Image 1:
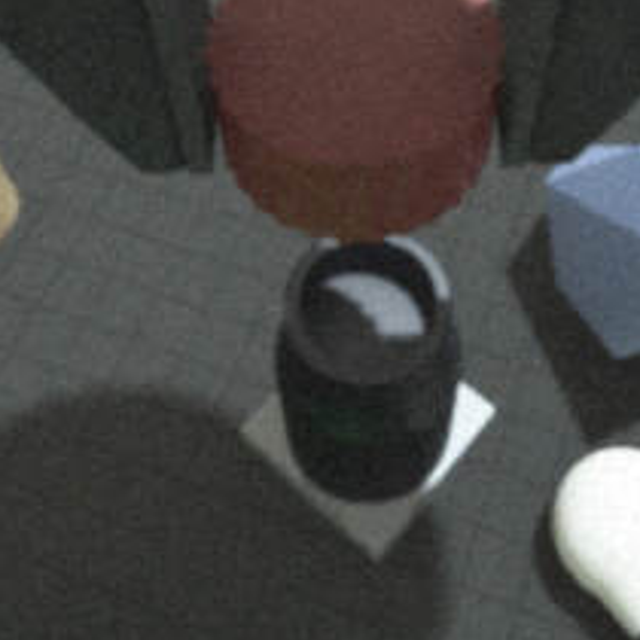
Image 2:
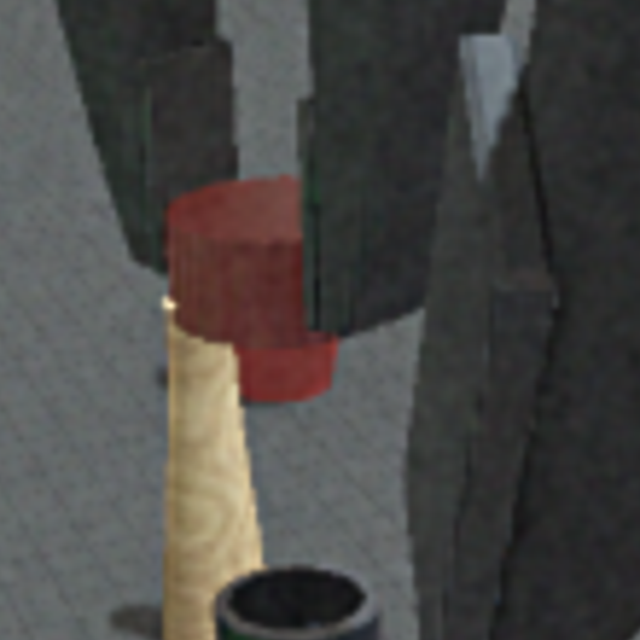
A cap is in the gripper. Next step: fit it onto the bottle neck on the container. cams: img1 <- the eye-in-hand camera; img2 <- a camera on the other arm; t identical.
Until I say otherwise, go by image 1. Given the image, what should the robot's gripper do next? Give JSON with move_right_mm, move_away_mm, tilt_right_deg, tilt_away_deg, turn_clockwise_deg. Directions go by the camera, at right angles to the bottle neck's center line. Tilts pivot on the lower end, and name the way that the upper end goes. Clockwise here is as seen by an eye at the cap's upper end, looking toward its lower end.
{"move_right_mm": 1.1, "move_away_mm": -0.3, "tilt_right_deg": 0, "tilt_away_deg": 0, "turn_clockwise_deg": 0}
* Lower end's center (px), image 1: (357, 123)
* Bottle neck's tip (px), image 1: (368, 300)
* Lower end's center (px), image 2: (280, 310)
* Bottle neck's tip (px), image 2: (296, 598)
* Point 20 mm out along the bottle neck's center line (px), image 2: (290, 468)
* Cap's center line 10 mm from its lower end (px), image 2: (277, 238)
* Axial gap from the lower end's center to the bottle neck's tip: 43 mm
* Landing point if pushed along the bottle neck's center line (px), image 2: (293, 595)
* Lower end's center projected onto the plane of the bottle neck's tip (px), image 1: (360, 298)
